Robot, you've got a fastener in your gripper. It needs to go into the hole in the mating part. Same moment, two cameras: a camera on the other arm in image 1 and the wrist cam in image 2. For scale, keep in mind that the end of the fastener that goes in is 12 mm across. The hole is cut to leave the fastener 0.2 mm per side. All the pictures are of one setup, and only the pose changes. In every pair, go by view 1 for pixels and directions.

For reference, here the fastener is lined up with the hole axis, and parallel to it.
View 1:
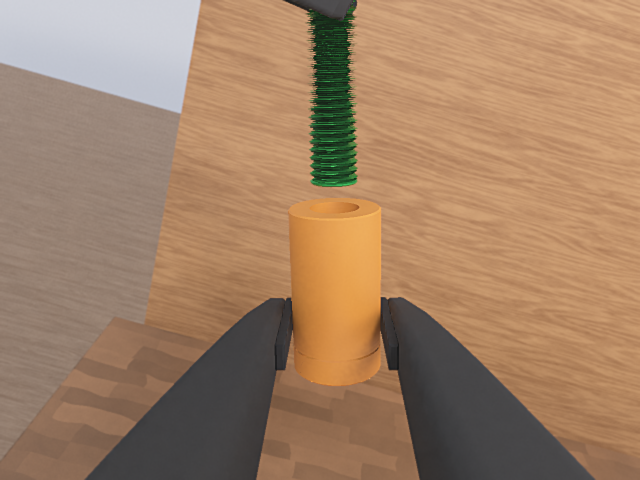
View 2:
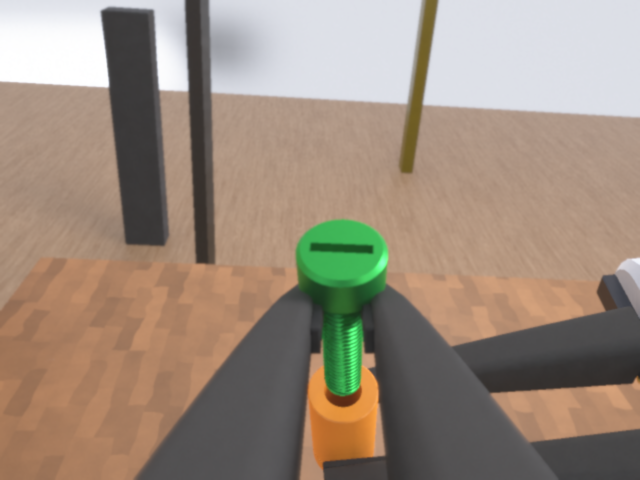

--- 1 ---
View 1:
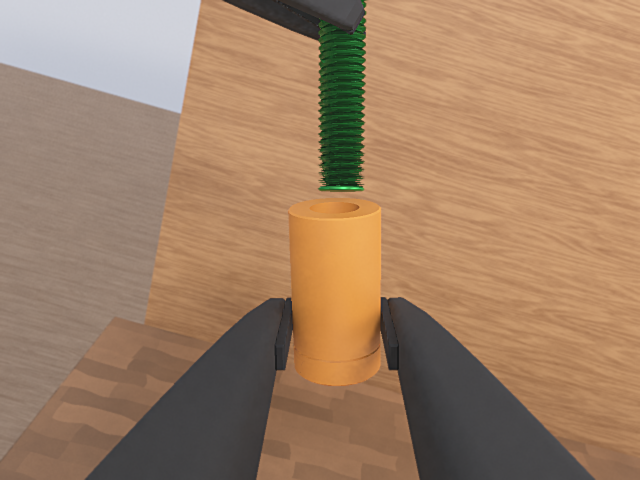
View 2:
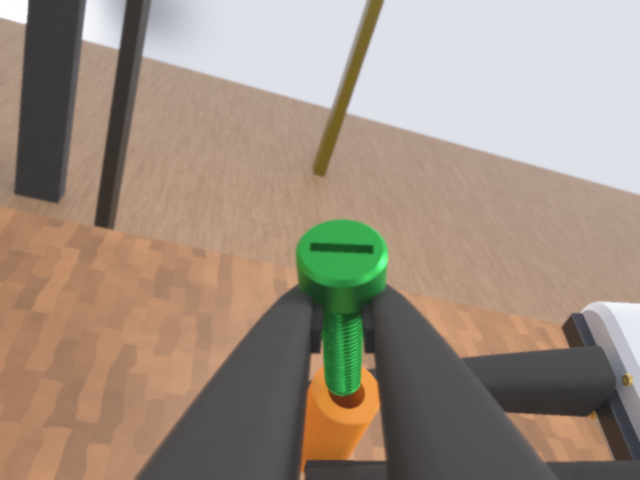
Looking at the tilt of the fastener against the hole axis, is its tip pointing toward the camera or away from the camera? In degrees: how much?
toward, 14°
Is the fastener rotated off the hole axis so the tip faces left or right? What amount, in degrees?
left, 1°
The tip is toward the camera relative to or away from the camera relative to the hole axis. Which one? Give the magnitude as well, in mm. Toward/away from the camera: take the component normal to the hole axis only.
away, 2.0 mm
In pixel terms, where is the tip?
(341, 191)
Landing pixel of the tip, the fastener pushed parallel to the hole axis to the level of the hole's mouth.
(341, 205)

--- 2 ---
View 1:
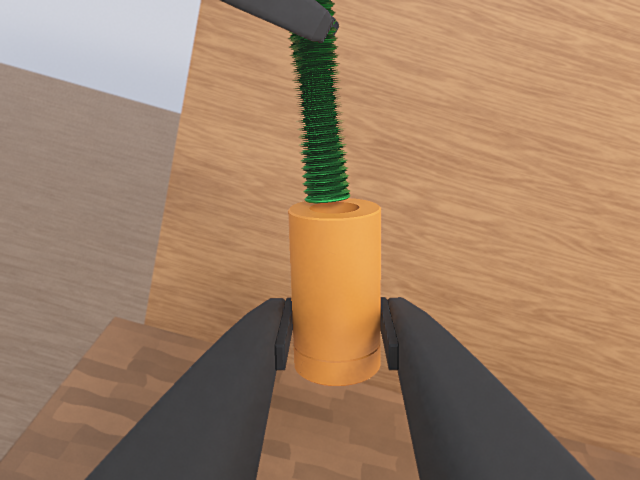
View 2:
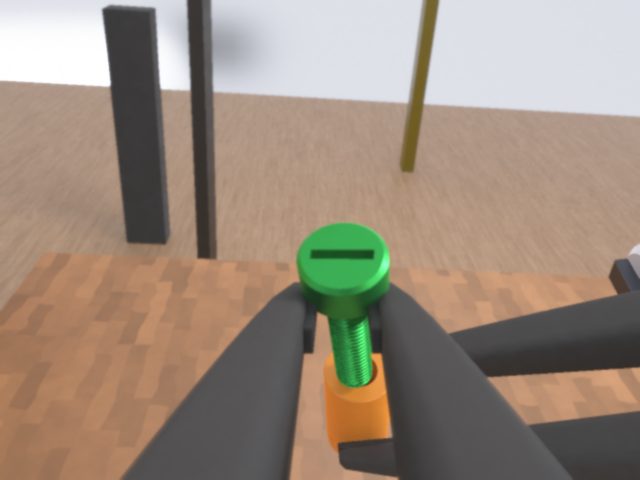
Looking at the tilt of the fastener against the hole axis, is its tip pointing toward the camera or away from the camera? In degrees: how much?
toward, 4°
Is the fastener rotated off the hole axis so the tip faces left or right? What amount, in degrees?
right, 4°
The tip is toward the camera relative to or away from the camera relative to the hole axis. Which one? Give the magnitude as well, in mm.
away, 1.7 mm
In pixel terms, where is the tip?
(327, 199)
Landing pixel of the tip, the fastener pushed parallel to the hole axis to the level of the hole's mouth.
(327, 206)

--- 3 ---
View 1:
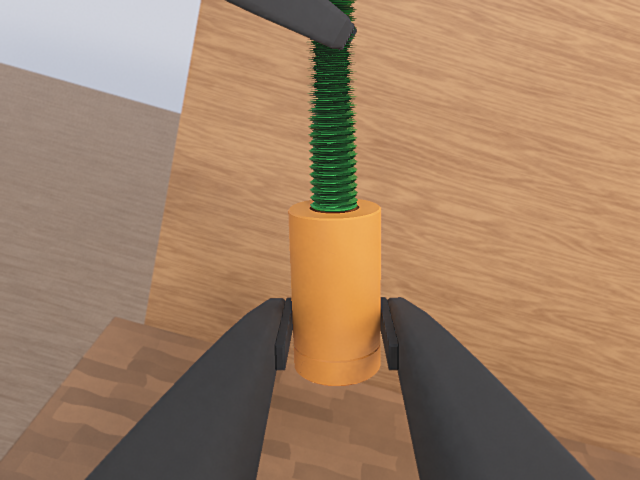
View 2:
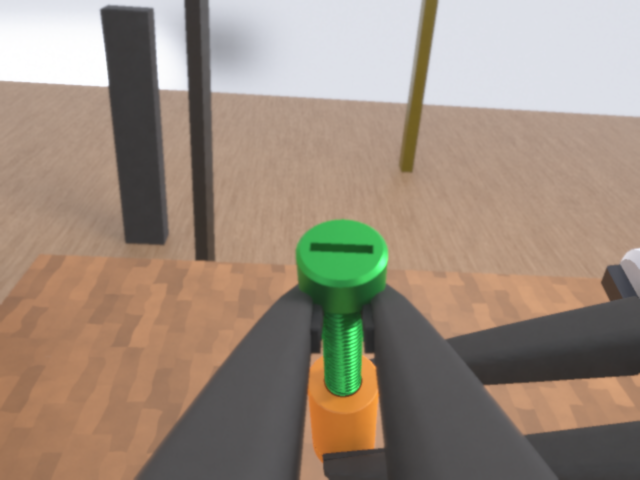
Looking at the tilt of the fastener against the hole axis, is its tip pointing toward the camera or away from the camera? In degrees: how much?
0°
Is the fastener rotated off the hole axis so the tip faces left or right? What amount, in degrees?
0°
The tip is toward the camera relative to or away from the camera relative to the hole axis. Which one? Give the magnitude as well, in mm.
away, 0.1 mm
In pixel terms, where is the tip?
(334, 206)
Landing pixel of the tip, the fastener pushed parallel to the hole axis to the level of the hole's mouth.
(334, 207)
